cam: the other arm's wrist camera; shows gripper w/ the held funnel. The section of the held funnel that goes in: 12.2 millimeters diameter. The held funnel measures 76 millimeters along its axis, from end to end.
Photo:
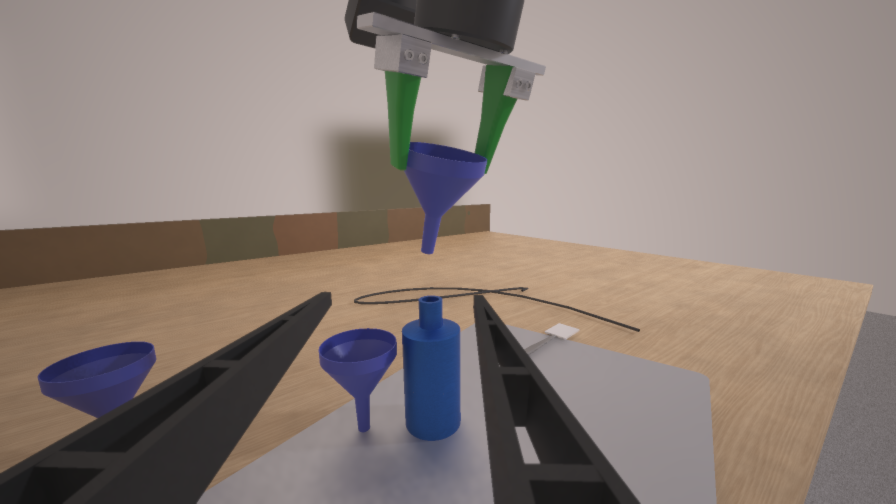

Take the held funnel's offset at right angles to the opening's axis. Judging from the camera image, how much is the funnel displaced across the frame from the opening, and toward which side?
2 mm toward the left
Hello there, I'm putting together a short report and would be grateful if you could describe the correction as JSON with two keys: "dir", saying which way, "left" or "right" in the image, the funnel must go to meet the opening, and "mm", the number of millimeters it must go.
{"dir": "right", "mm": 2}
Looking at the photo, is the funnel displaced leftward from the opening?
Yes
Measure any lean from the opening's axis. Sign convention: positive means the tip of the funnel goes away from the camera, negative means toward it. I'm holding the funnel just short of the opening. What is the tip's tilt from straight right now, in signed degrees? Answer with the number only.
15
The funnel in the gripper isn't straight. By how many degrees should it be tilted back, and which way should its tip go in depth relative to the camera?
15°, tip toward the camera
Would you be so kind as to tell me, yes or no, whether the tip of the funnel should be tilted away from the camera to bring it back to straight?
No
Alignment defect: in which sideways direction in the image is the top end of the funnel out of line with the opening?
Right
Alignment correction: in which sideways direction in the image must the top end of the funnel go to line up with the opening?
Left
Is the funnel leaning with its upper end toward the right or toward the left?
Its upper end is leaning toward the right.
